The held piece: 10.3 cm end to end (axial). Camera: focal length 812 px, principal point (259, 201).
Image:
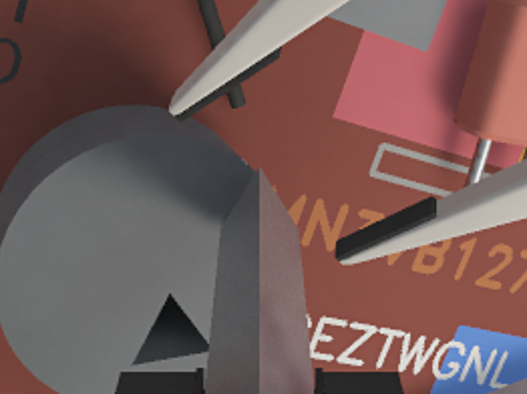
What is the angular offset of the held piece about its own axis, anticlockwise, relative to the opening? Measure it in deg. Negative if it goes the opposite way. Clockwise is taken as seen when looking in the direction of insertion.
0

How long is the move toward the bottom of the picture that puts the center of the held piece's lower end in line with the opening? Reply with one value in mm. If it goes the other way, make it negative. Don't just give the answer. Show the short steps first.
Leading end at (259, 208), opening at (172, 336)
Gap along the axis ≈ 4.7 mm
Pushed straight in, it lands at (253, 202)
Its miss has a component of 122.8 px toward the top of the picture
Scale that way ≈ 3.4 px/mm
Offset = 122.8 / 3.4 = 36.1 mm
Answer: 36.1

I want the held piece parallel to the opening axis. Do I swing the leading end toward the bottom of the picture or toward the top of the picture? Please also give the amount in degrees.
4 degrees down

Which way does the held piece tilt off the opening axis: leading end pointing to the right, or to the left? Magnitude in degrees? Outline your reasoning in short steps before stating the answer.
Leading end at (259, 208)
50 mm back along its center line: (259, 311)
If it were straight, that would be at (335, 291)
The difference has a component of 72.5 px to the left
At about 4.68 px/mm, that's 72.5 / 4.68 = 15.5 mm
Its tail end leans asin(15.5 / 50) = 18° that way, so its leading end points to the right
Answer: 18 degrees right

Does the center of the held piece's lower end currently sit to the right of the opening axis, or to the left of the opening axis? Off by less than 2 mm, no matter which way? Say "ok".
right

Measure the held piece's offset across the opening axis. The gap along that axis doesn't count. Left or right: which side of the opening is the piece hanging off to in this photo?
right

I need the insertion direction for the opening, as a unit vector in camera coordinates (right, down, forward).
[-0.31, -0.33, 0.89]

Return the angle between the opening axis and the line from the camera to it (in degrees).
32

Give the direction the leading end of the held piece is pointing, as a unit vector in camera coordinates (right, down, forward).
[0.00, -0.41, 0.91]
